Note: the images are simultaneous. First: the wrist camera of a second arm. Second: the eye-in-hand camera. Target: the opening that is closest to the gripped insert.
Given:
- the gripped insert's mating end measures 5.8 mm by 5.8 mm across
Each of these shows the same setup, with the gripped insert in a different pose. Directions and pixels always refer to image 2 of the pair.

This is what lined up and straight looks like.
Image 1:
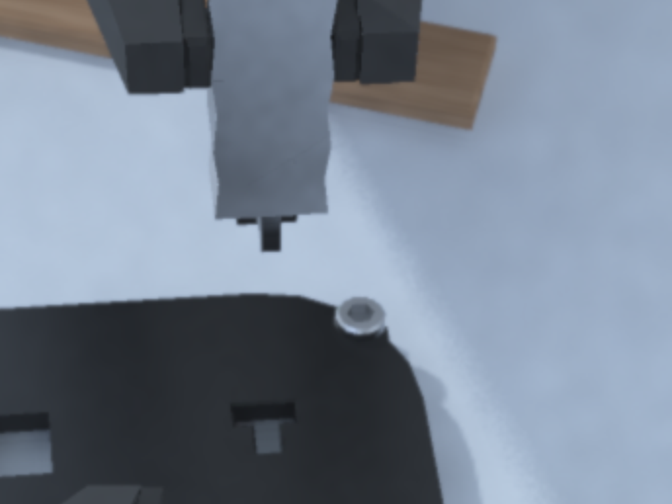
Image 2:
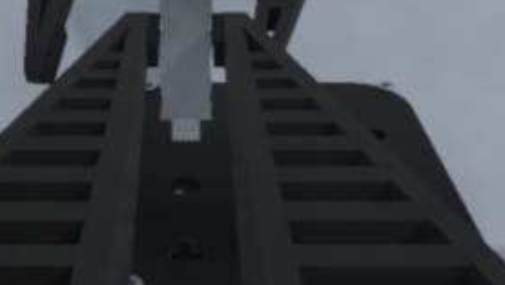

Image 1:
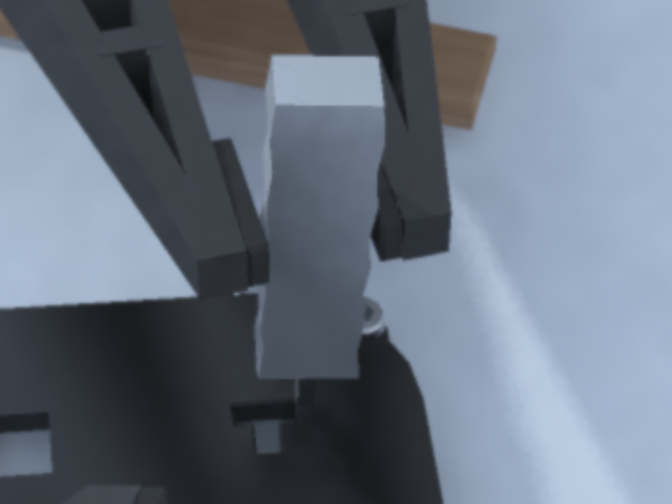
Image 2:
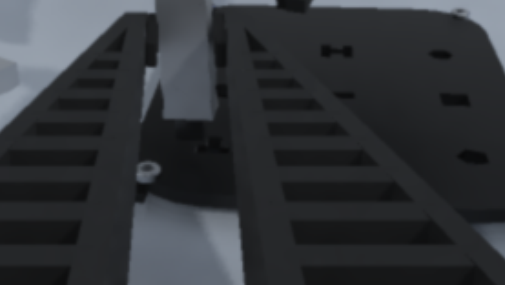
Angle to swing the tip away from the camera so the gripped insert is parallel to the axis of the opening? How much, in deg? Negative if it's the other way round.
0
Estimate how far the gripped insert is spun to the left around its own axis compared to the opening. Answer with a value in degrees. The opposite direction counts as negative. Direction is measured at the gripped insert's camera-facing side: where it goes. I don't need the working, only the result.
3
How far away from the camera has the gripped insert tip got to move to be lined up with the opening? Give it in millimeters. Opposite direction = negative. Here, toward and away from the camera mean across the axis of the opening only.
1.7
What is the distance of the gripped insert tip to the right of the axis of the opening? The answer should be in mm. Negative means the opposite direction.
-4.4
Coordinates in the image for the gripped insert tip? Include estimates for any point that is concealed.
(192, 134)
